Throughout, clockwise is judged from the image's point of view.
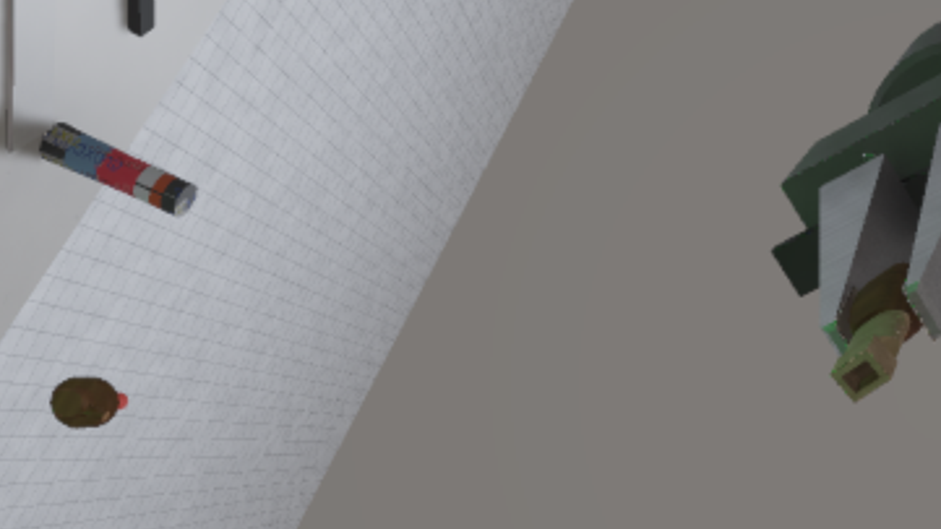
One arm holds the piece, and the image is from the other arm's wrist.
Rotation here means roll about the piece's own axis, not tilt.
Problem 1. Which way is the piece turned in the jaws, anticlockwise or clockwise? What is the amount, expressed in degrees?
anticlockwise, 8°
